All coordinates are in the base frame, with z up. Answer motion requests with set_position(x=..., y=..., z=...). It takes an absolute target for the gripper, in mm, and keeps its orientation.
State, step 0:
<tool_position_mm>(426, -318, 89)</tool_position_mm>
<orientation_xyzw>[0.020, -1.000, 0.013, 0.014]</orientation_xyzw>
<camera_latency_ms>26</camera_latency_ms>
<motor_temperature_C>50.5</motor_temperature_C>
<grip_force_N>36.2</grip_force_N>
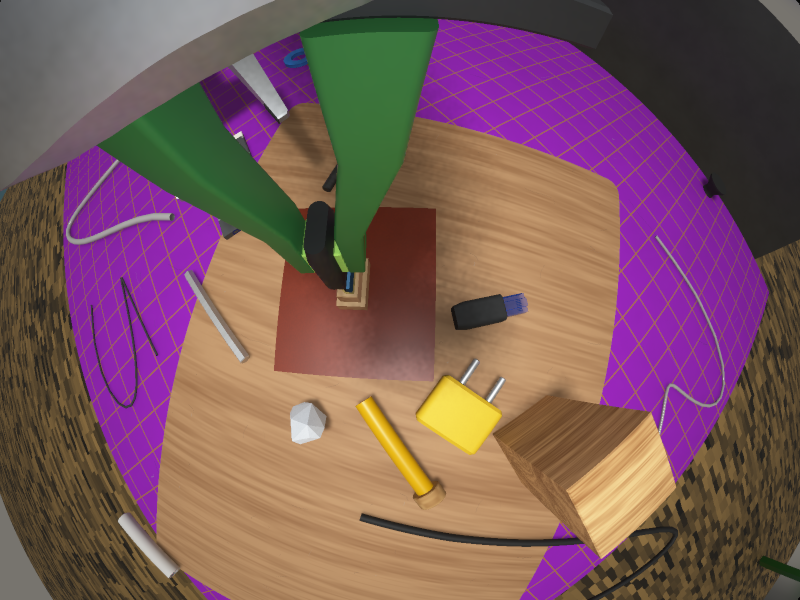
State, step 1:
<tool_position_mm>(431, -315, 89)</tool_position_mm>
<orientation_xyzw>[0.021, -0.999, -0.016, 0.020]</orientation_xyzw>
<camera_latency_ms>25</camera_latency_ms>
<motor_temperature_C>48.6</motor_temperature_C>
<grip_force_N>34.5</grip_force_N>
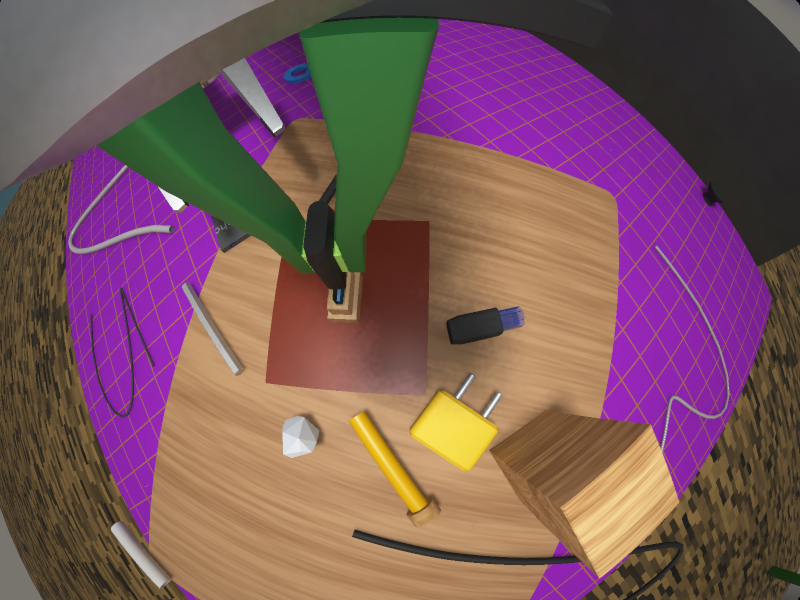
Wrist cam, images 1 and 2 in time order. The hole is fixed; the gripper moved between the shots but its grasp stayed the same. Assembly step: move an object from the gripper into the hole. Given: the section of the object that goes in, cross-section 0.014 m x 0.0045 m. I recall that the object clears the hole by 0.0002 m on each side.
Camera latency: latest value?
25 ms
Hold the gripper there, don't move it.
set_position(x=431, y=-315, z=89)
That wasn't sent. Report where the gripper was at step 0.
(426, -318, 89)
